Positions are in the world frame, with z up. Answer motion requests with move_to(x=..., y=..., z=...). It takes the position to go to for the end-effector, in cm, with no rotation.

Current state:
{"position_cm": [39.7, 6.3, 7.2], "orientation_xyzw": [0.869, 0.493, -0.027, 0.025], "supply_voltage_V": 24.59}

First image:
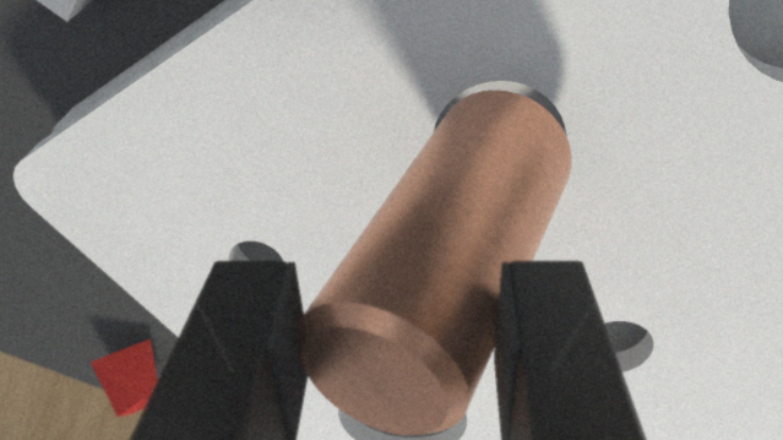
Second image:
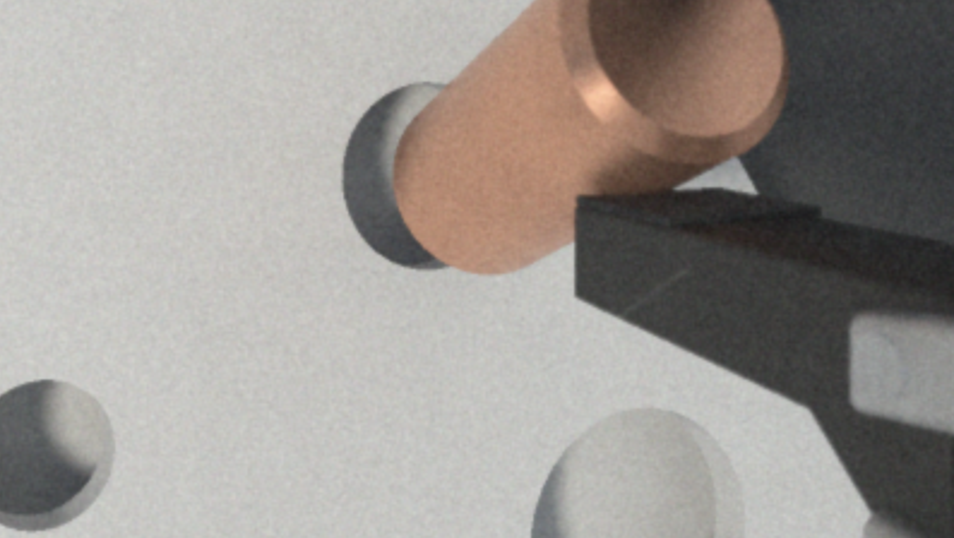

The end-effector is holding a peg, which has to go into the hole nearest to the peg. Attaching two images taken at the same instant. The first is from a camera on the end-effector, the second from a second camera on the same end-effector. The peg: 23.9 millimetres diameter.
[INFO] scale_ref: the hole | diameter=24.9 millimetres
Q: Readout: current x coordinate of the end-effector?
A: 39.7 cm
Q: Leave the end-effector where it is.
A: move_to(x=39.7, y=6.3, z=7.2)
